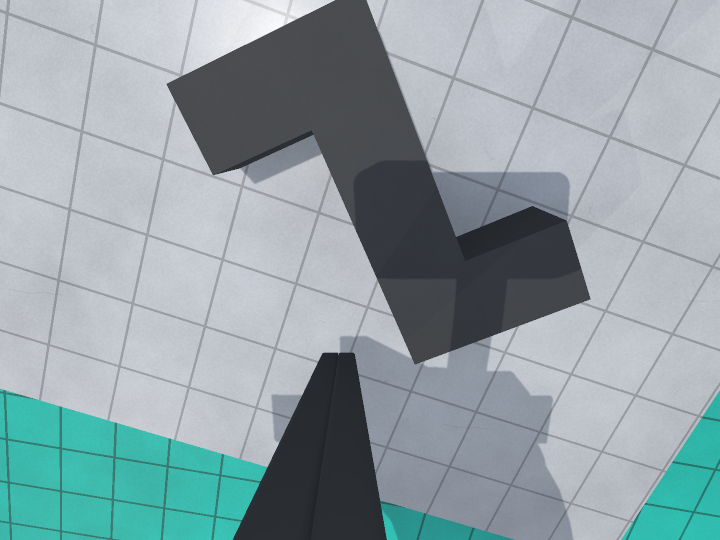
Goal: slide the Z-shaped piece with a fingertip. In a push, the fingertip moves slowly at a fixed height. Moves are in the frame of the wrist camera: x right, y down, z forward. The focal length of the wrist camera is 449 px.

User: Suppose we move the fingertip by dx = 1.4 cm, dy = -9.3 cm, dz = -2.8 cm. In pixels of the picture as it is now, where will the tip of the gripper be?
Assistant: [385, 46]

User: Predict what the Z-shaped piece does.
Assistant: It slides, and turns clockwise by about 15° (seen from above).
